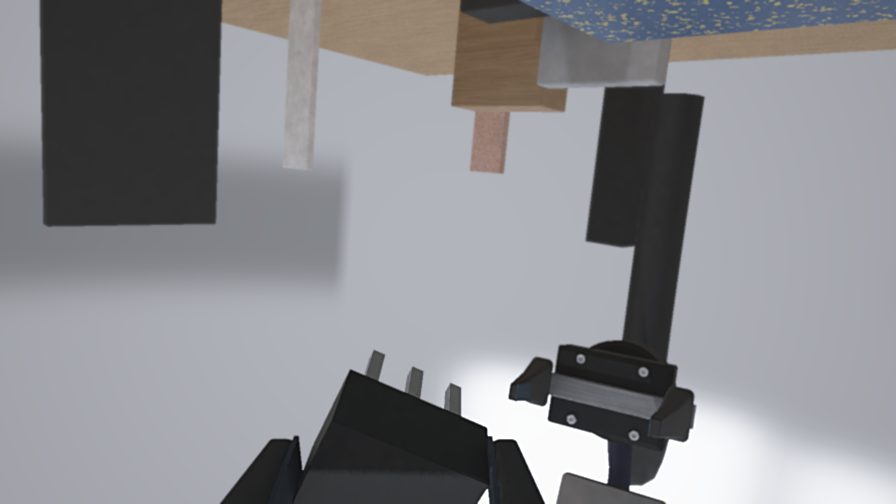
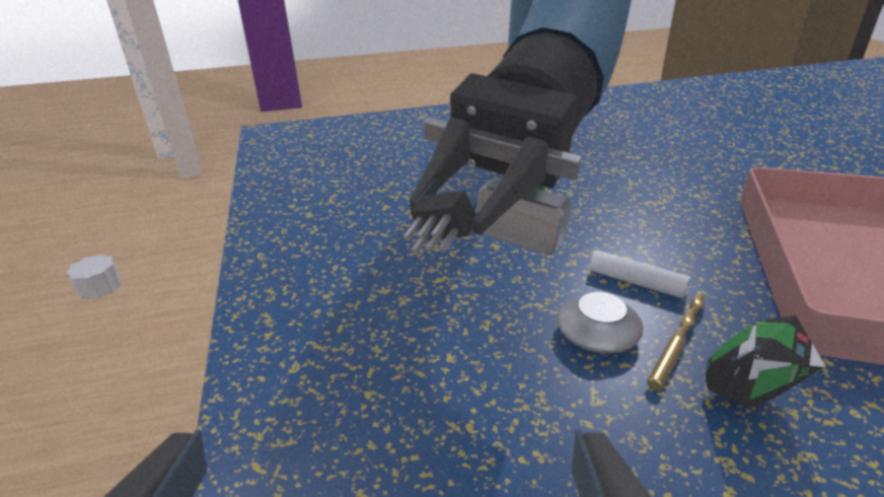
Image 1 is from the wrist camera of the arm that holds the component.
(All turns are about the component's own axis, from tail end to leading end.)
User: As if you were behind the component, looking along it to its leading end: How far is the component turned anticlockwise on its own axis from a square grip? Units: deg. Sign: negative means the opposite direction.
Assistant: -26
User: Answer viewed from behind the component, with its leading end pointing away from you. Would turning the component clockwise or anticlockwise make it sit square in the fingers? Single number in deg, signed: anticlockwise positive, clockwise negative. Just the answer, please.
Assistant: 26
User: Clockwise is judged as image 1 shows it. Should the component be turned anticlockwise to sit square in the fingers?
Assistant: yes
